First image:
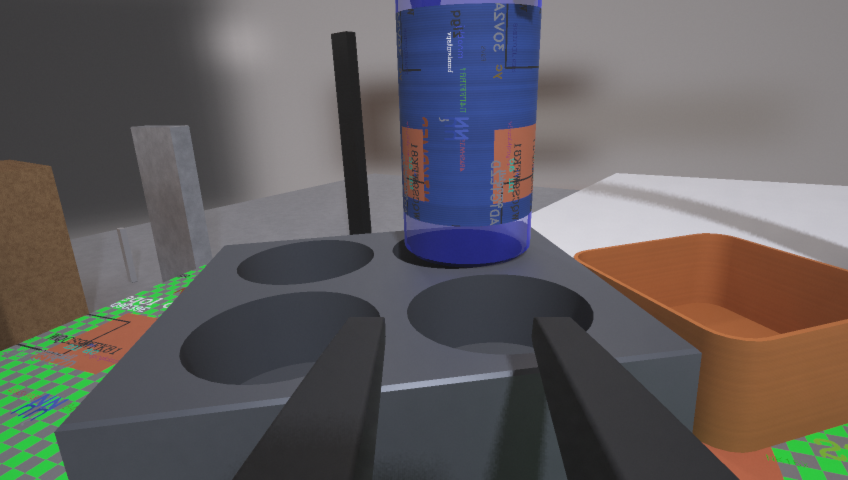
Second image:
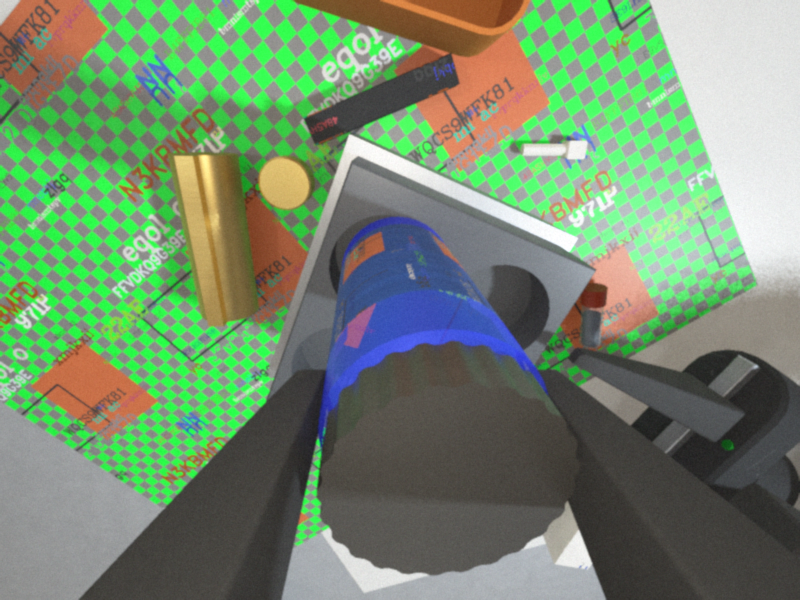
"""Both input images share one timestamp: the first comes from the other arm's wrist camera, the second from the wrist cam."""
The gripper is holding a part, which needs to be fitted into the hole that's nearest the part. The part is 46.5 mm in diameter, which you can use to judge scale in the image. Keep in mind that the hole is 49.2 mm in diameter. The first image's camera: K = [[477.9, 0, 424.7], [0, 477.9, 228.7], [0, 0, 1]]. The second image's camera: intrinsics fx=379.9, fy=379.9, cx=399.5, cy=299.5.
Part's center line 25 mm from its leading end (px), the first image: (466, 179)
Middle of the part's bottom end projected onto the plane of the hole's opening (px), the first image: (466, 248)
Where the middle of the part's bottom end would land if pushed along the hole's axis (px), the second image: (396, 268)
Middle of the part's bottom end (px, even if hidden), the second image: (396, 269)
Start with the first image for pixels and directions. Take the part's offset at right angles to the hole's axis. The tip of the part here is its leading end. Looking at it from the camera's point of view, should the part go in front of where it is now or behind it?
behind
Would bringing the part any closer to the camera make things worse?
Yes
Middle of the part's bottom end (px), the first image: (466, 245)
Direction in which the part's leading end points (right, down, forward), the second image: [-0.09, -0.40, 0.91]
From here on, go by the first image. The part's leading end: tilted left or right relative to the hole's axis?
Left
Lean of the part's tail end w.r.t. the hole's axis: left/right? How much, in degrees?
2 degrees right
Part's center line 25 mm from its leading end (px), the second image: (401, 291)
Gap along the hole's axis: 1.4 mm
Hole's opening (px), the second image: (385, 271)
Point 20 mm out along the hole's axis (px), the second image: (385, 288)
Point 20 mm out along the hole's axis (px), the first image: (455, 195)
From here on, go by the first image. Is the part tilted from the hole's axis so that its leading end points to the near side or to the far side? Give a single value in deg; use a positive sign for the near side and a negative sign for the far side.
-3
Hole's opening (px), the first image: (456, 246)
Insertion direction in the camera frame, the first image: [0.05, 0.96, 0.27]
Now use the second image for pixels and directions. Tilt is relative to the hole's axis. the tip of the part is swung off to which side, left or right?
left
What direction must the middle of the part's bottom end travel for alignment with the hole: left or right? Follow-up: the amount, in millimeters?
4.7 mm left
